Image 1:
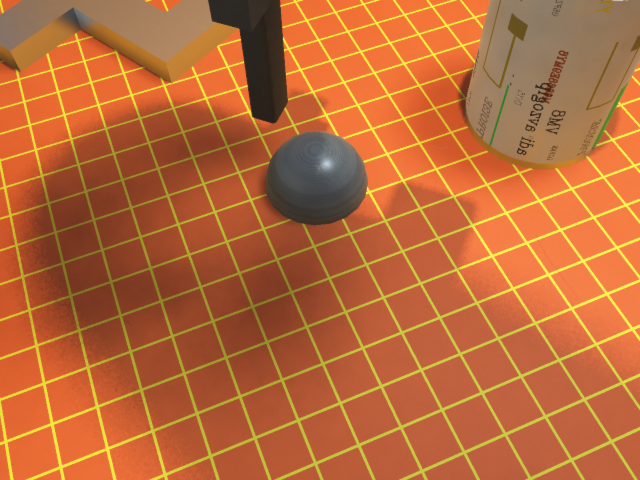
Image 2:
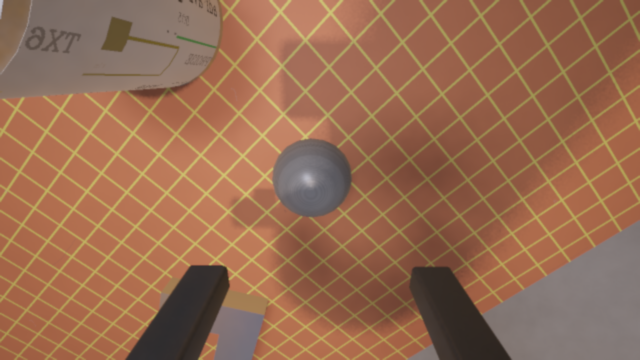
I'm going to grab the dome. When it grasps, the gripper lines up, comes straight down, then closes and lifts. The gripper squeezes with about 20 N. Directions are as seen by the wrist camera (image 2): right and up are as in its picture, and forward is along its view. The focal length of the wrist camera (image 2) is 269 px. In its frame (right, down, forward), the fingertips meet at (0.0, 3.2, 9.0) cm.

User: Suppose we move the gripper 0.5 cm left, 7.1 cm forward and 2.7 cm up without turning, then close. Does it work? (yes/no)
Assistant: no

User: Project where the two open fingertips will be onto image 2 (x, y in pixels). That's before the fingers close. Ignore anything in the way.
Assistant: (260, 188) and (361, 188)

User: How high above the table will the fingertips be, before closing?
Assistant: 2.0 cm

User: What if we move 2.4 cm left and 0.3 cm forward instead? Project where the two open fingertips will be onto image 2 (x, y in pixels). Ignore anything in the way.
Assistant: (165, 271) and (338, 273)

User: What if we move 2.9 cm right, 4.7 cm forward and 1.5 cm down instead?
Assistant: (317, 272) and (435, 273)
